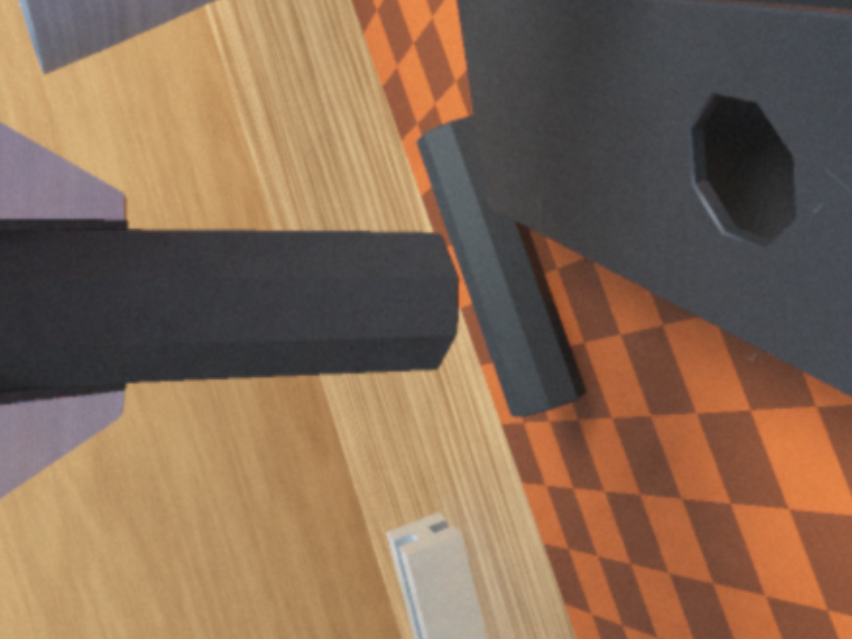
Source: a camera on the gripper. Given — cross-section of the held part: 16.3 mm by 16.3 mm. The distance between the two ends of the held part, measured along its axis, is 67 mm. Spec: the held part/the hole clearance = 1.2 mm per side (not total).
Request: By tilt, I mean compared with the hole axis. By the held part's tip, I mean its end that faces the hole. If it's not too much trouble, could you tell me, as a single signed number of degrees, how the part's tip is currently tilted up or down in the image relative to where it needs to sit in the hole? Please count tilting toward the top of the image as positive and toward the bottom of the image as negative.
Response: -16°
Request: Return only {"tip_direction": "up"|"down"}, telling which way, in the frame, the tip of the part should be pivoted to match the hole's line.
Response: {"tip_direction": "up"}
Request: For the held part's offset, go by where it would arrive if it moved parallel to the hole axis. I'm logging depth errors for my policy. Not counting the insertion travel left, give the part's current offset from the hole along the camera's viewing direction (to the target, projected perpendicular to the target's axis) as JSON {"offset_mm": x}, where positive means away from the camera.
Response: {"offset_mm": 6.8}
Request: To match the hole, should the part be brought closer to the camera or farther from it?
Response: Closer
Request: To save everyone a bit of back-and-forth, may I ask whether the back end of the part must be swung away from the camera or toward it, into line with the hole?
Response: Away
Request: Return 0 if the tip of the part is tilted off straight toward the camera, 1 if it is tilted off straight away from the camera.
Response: 1
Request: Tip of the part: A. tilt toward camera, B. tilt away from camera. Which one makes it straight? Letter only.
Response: A
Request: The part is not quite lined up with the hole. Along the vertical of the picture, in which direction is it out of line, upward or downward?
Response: Downward
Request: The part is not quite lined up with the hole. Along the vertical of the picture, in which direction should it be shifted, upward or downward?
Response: Upward
